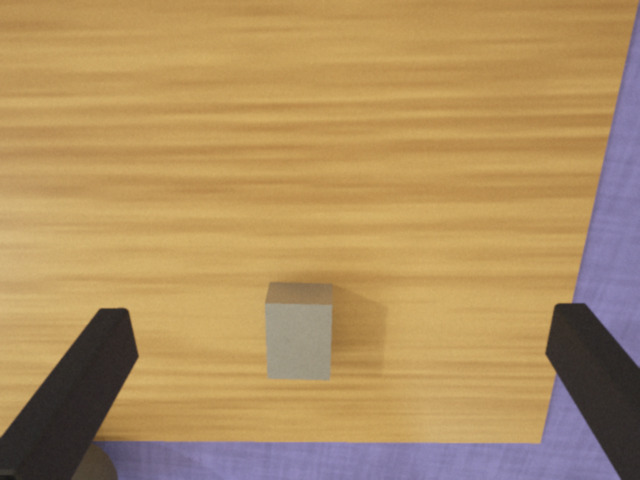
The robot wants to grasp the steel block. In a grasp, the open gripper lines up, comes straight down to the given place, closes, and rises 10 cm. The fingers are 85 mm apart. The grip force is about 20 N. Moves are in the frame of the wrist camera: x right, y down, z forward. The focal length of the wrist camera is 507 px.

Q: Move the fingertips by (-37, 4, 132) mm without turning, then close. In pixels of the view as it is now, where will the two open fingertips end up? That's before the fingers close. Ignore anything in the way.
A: (158, 290) and (339, 288)

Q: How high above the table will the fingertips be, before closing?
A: 5 mm

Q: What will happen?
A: It slips out as the fingers close.
